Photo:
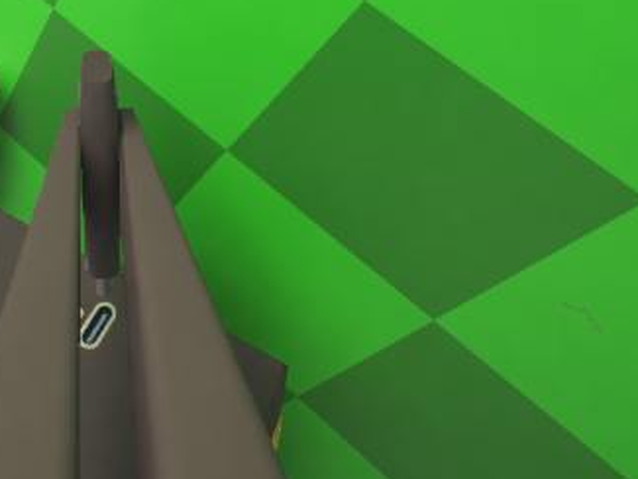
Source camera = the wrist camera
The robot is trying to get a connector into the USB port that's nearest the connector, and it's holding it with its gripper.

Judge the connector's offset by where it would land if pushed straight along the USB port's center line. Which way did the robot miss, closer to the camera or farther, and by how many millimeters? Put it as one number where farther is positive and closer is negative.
+2.2 mm
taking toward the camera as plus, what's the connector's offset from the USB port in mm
-2.2 mm
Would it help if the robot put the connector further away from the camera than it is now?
No
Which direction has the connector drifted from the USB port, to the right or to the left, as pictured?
It has drifted to the right.
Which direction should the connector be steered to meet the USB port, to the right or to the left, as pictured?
It should be steered to the left.
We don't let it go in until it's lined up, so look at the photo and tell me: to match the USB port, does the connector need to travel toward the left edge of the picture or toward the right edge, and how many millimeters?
Toward the left edge, 1.3 mm
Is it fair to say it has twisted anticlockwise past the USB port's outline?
Yes
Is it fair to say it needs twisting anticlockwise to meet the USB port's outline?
No
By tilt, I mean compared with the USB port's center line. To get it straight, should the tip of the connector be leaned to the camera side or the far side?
Lean it 2.2° to the far side.
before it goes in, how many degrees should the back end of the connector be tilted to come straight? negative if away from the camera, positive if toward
+2.2°
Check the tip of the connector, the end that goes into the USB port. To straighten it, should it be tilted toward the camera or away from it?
Away from it
